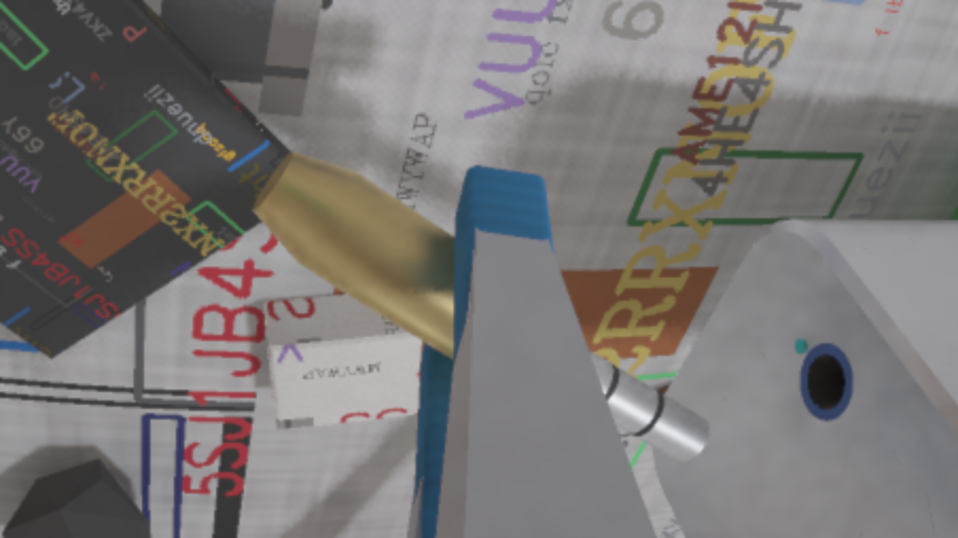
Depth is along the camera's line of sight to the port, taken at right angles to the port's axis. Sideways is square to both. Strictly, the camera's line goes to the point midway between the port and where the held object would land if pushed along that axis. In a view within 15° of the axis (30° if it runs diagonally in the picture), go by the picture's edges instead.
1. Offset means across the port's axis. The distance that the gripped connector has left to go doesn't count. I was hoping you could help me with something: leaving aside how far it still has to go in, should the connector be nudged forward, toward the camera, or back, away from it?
forward
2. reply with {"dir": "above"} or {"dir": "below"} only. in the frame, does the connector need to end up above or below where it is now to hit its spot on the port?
{"dir": "above"}
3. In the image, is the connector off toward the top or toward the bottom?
Bottom
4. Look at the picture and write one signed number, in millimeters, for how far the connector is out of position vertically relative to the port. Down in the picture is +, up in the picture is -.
+6 mm
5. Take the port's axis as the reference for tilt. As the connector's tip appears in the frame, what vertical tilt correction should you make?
Tip tilted up
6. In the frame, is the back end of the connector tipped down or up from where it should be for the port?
up
